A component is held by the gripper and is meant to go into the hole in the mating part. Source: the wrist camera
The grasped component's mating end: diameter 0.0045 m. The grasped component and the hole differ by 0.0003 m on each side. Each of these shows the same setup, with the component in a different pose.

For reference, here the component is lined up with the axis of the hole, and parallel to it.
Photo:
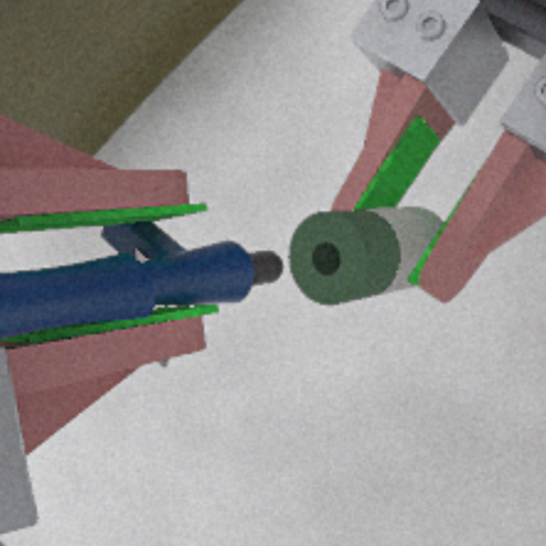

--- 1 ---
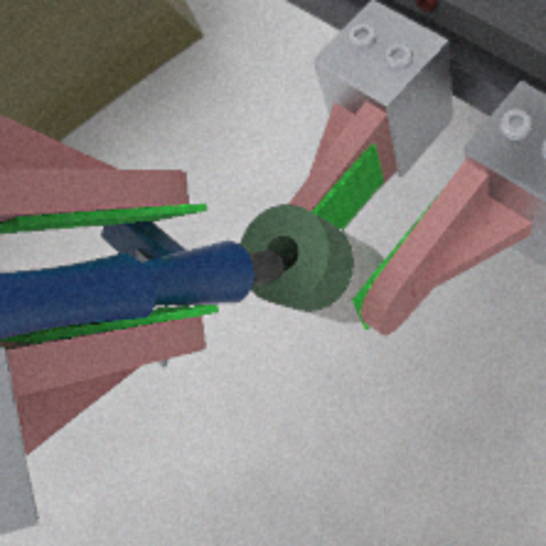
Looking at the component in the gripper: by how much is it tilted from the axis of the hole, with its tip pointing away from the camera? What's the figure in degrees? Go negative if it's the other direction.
-7
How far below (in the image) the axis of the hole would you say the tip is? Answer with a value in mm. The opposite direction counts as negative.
2.1
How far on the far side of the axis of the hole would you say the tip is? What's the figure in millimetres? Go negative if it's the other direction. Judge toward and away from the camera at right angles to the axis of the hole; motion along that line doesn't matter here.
-0.9
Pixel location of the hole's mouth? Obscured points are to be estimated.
(282, 253)
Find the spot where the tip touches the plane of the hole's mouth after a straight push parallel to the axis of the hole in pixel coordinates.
(282, 269)

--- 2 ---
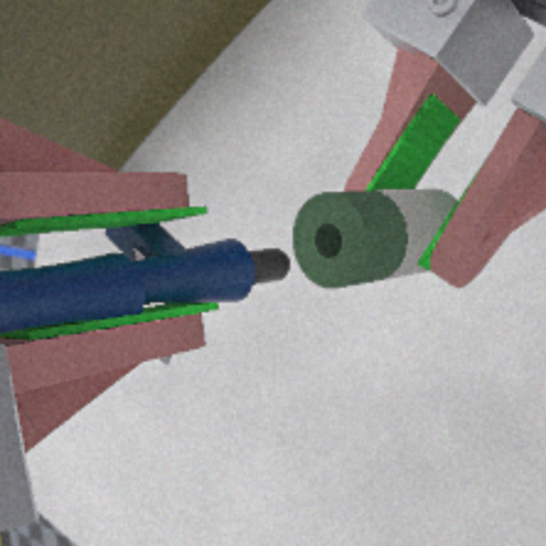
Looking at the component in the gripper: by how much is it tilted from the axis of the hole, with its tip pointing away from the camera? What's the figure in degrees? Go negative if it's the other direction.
0
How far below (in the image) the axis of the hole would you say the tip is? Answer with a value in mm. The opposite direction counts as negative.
2.4
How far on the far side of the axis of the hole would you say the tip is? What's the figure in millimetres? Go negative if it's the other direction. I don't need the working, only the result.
0.0
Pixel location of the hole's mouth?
(328, 240)
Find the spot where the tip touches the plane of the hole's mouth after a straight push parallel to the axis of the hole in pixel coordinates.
(330, 257)

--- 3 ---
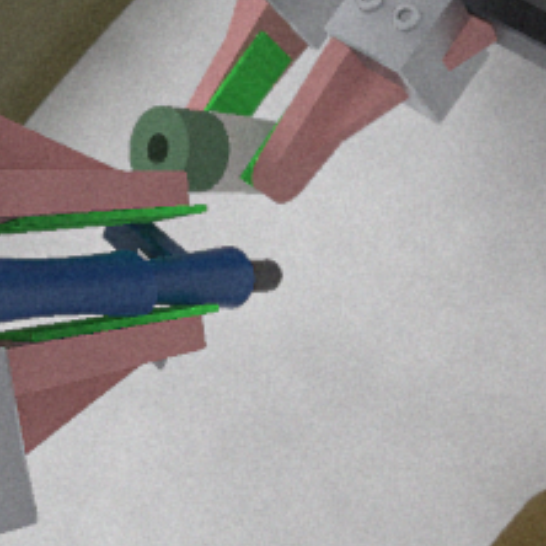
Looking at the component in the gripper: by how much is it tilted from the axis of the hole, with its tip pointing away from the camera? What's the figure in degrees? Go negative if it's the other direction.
1
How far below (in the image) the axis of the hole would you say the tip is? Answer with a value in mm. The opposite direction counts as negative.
18.7
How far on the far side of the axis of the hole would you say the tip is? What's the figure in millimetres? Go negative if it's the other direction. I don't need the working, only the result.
-29.5
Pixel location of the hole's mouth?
(157, 148)
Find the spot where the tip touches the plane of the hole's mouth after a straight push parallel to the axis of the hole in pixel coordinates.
(303, 271)

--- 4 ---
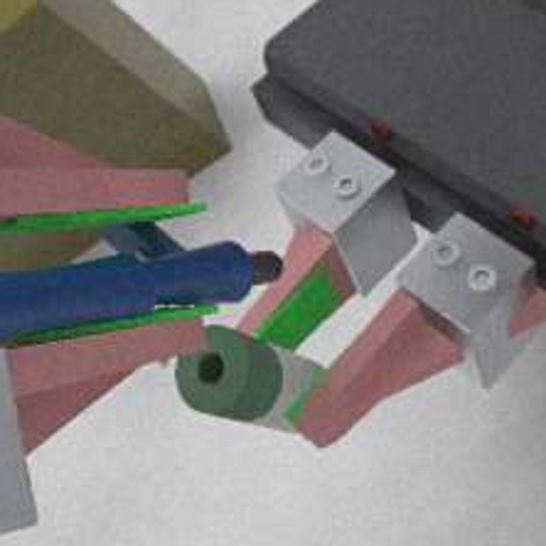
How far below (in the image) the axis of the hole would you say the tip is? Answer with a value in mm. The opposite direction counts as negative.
-17.2
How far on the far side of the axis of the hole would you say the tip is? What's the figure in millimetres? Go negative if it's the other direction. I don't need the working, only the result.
-12.7
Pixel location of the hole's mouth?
(210, 368)
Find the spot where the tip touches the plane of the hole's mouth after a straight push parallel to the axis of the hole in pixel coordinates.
(315, 289)

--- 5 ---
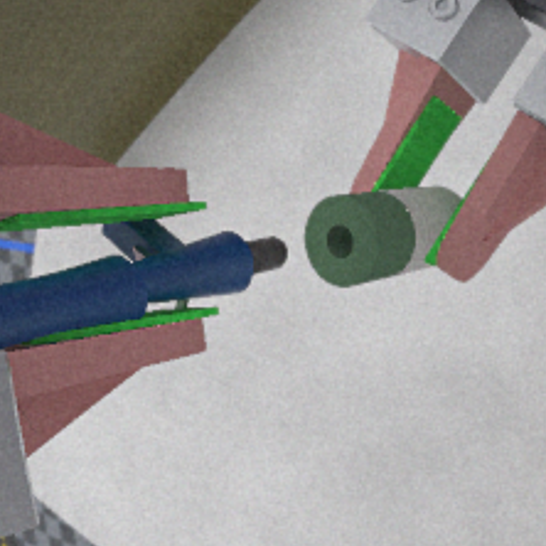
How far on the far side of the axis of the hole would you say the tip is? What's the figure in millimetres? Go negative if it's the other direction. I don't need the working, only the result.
-1.6
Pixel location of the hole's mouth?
(339, 241)
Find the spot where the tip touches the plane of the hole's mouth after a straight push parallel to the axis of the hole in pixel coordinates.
(348, 240)

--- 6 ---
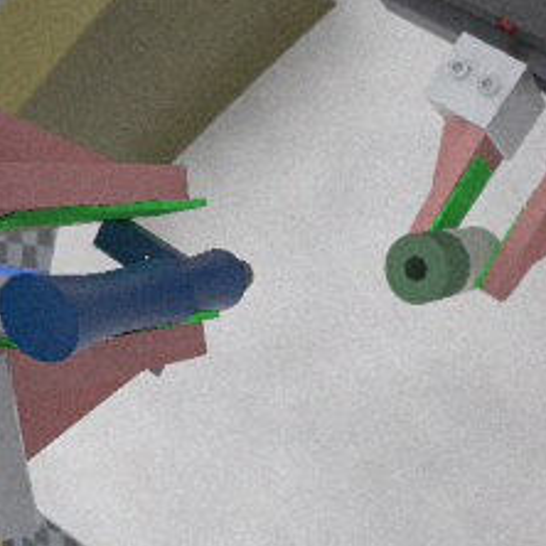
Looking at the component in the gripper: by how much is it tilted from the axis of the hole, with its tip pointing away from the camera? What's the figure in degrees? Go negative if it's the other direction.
20
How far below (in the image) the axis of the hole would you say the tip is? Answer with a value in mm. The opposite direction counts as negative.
-3.7
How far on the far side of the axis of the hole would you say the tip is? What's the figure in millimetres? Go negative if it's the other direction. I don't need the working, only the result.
-1.5
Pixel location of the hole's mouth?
(415, 269)
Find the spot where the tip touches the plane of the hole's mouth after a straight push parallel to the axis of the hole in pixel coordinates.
(419, 248)

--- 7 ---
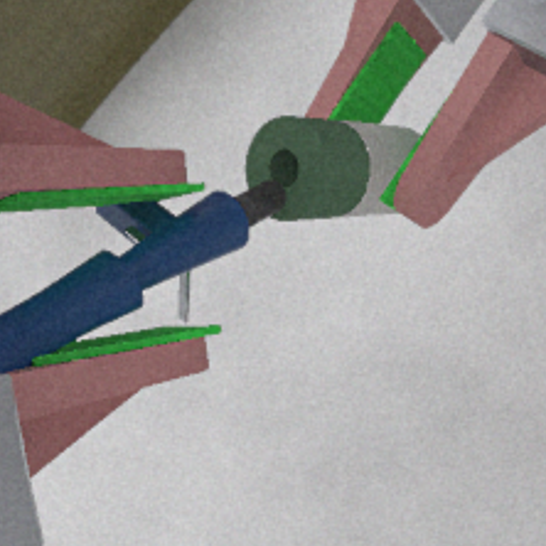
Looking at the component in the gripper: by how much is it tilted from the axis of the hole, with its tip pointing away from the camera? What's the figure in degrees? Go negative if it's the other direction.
-7
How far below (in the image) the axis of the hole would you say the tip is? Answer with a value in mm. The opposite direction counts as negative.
3.3
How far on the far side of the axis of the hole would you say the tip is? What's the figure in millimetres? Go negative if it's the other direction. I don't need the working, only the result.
0.6
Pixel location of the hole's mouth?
(284, 168)
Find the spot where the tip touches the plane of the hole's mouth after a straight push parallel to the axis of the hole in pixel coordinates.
(280, 193)
